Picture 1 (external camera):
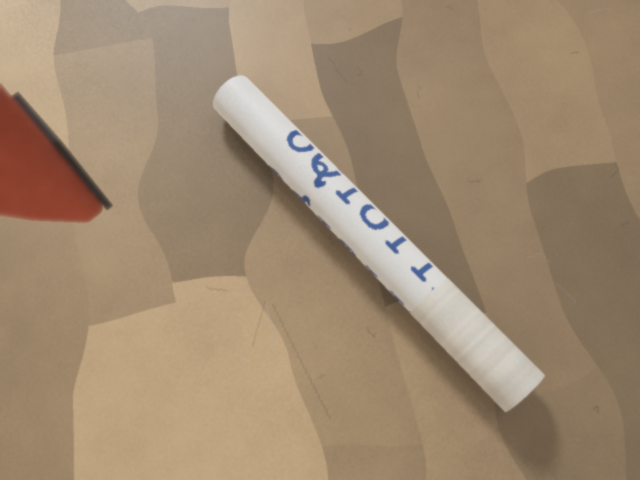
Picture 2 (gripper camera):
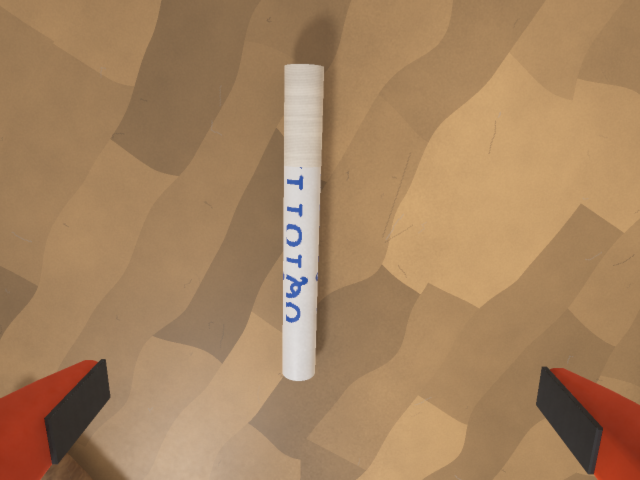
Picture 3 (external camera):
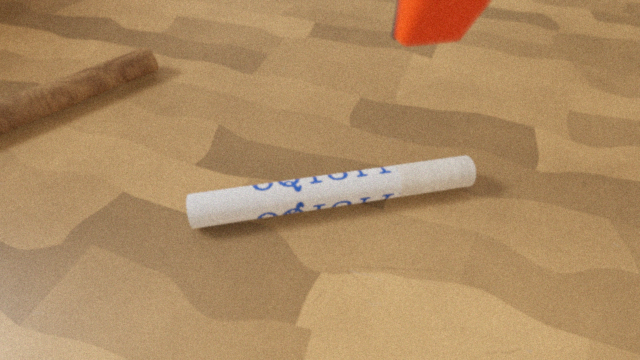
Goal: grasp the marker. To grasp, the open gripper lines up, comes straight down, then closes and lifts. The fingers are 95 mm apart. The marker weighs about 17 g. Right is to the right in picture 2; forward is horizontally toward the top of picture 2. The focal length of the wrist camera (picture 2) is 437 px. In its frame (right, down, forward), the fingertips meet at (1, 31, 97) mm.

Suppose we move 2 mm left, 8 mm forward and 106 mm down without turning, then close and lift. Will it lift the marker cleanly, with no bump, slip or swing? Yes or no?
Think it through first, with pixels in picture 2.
Open fingertips: (214, 231) and (425, 234)
Their height above the table: 7 mm
Way in: clear.
The fingers overlap it by 9 mm from their tips.
Width at the pads: 15 mm
Once gripped, the pads press on it head-on.
Weight: about 17 g
Center of mass: (301, 232), 1 mm horizontally from the middle of where it's gripped
The pads can hold that.
Answer: Yes
